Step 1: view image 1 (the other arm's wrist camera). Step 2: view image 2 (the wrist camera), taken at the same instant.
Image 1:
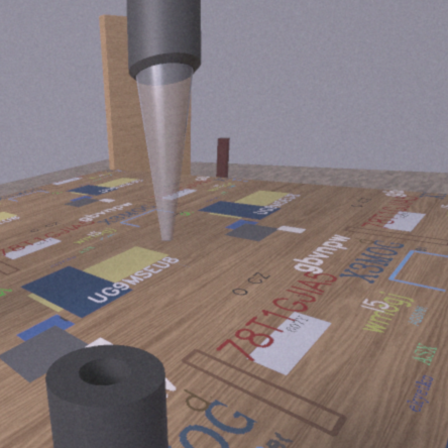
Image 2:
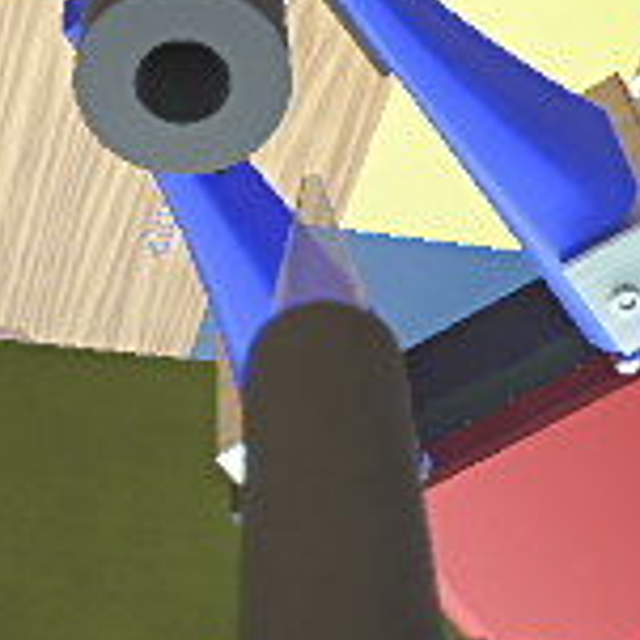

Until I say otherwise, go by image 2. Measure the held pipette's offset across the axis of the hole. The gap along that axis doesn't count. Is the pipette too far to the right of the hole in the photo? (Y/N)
Y
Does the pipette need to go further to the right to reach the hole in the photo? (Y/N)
N
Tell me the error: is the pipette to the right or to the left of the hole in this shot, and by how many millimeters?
To the right, 12 millimeters
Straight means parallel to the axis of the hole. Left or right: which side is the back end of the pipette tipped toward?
Left
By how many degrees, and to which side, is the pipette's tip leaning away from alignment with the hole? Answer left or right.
2 degrees, right
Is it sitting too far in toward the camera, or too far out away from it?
Too far in toward the camera
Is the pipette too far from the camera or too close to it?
Too close to the camera, by 5 mm.
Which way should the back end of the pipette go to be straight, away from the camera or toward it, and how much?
Away from the camera, 7 degrees.
